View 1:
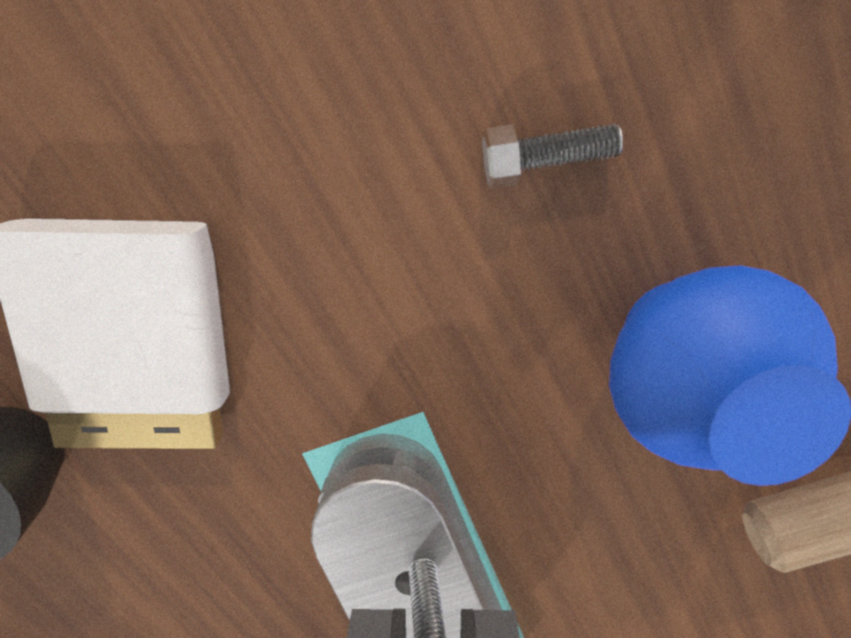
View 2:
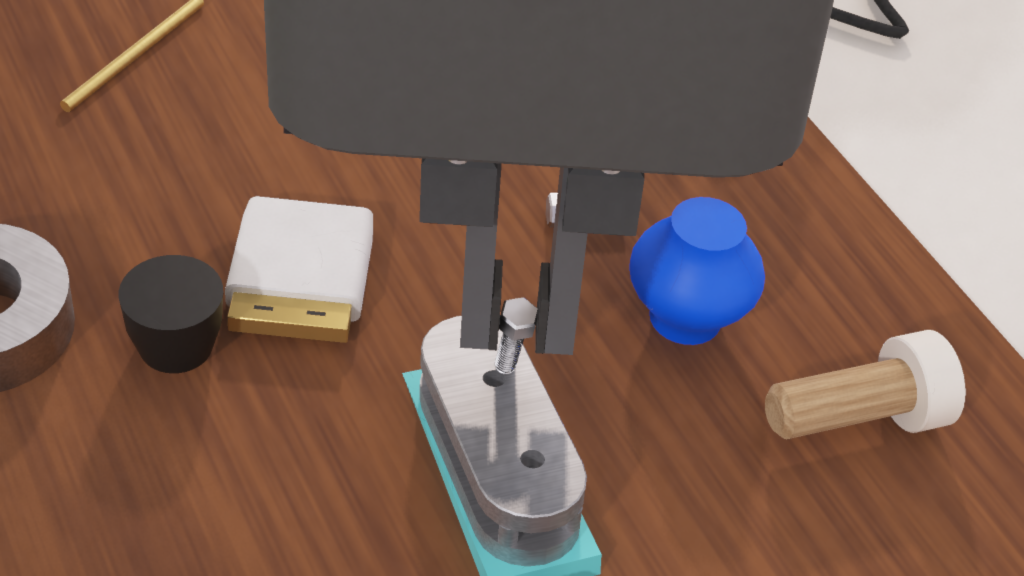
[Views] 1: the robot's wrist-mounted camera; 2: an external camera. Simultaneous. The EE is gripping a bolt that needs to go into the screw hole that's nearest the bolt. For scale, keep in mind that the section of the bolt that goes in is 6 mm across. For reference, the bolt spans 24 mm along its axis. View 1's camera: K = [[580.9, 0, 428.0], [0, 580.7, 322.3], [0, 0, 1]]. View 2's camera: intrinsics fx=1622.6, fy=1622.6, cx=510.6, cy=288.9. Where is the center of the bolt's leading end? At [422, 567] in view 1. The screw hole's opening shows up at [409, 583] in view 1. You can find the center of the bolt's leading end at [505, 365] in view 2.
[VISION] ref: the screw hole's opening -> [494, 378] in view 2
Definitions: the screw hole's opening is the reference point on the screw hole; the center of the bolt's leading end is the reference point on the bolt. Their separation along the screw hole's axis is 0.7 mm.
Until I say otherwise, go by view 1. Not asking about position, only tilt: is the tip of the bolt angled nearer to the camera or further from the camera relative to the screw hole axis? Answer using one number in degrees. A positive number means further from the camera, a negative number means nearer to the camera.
-9.8
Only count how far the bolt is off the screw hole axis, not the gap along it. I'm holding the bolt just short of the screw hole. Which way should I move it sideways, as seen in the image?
Left.
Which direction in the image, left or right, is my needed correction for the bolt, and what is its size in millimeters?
Left, 2.6 mm
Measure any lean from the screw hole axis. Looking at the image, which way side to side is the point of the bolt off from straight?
Left
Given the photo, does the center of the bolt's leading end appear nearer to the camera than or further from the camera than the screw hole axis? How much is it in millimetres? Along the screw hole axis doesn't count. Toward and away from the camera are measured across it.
4.6 mm nearer
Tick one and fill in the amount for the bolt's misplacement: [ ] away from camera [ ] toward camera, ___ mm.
Toward camera, 4.6 mm
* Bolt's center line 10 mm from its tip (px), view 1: [427, 611]
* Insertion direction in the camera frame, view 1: [0.01, -0.30, 0.95]
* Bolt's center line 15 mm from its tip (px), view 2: [514, 332]
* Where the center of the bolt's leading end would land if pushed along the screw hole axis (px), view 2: [504, 367]
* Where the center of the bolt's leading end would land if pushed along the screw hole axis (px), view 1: [422, 565]
